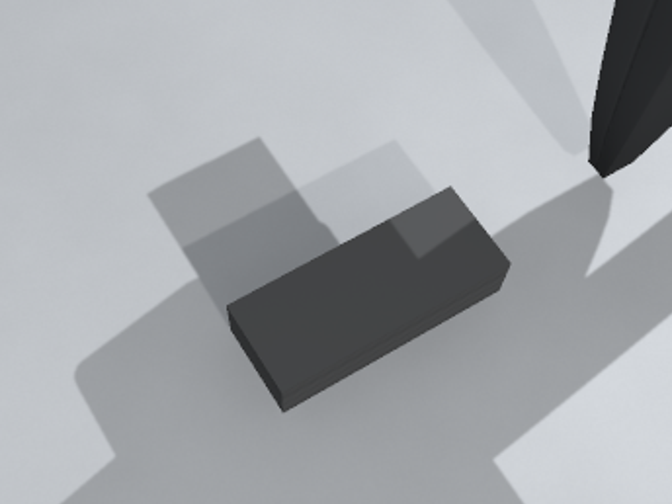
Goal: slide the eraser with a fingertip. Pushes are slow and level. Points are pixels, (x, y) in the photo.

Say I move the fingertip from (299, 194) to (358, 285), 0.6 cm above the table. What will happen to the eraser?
It slides along with almost no turn.
